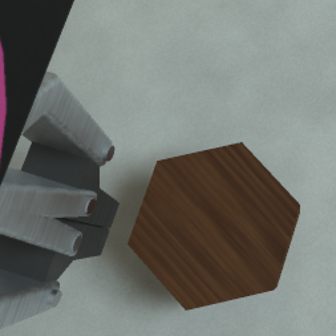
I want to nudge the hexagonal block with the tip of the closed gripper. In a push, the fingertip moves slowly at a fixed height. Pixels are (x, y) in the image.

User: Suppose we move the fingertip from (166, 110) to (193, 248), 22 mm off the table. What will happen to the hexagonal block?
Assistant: It slides, and turns counterclockwise by about 40° (seen from above).
